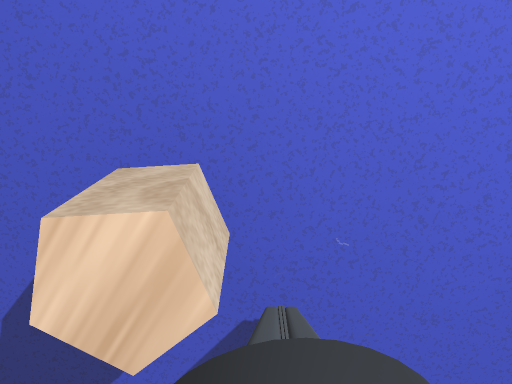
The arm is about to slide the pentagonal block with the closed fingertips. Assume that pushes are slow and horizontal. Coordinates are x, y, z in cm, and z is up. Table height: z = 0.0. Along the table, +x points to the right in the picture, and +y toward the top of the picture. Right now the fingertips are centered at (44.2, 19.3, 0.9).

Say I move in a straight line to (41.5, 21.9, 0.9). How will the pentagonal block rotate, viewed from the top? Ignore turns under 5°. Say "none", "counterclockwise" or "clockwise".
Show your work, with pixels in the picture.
The push goes from (280, 327) to (190, 254).
In the picture, it goes mostly left.
The center of mass is at (146, 247). Projected to the push's height, it's at (158, 229).
The push's line passes through the center of mass.
Pushing left, through the center of mass, slides it with almost no turn.
Answer: none
